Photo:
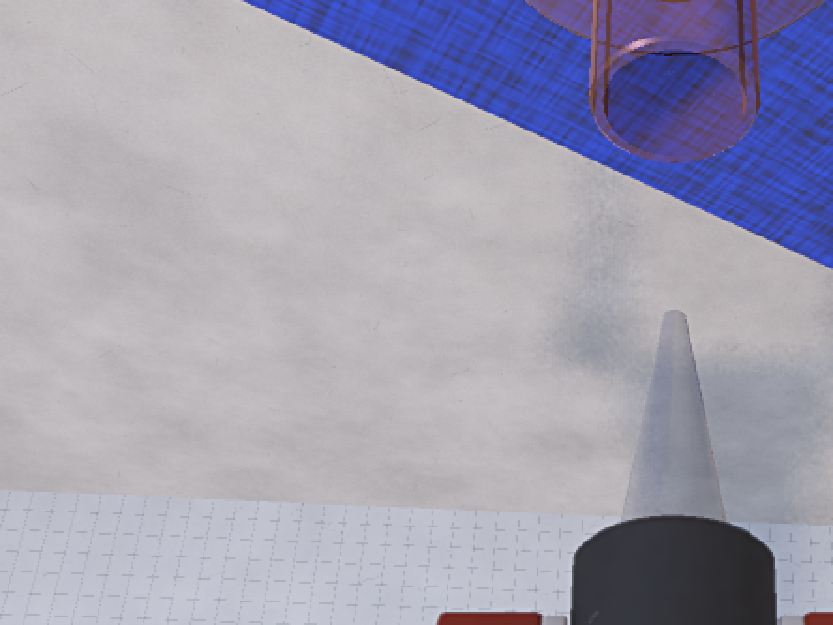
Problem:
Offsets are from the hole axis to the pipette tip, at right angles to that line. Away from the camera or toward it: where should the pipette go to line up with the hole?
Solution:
Away from it
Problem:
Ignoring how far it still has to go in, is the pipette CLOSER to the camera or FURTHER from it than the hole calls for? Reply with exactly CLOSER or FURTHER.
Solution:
CLOSER
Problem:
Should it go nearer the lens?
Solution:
No
